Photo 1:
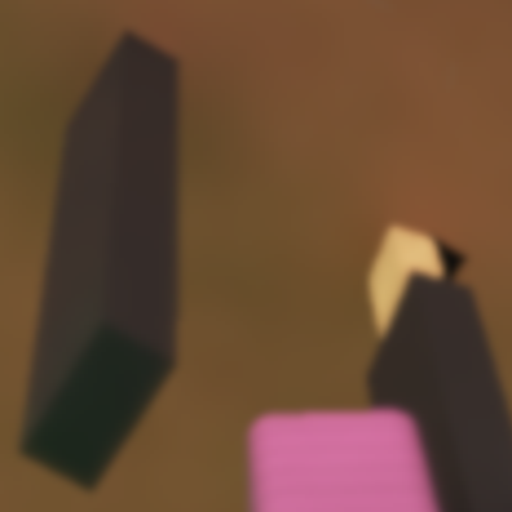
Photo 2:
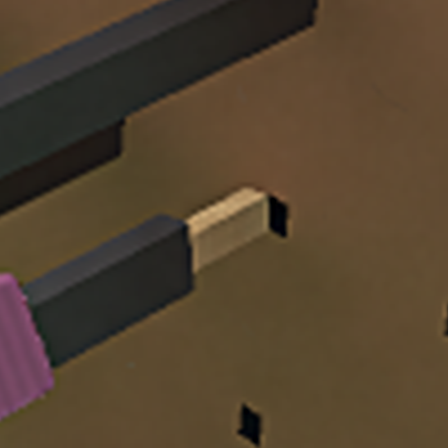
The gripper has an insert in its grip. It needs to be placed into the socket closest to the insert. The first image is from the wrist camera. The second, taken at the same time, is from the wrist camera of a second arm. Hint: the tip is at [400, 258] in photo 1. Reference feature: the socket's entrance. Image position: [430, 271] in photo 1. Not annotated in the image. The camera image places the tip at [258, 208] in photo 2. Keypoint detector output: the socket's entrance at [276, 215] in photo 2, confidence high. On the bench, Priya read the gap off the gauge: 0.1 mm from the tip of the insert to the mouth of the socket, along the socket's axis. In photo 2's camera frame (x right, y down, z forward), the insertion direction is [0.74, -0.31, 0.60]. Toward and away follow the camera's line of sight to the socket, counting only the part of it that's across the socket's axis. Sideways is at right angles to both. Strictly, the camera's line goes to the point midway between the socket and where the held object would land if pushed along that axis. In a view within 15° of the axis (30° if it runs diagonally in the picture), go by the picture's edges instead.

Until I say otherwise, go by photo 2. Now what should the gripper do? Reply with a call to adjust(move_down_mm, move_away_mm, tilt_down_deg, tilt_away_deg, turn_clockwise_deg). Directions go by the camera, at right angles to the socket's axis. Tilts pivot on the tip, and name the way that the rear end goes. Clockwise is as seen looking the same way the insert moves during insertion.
adjust(1.5, -1.6, 0, 0, 12)
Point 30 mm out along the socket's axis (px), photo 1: [488, 487]
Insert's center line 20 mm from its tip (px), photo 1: [432, 390]
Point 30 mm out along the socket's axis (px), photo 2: [63, 331]
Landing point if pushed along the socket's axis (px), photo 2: [259, 208]
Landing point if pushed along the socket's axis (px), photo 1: [400, 257]
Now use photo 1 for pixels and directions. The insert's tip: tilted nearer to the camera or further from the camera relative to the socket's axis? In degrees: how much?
0°
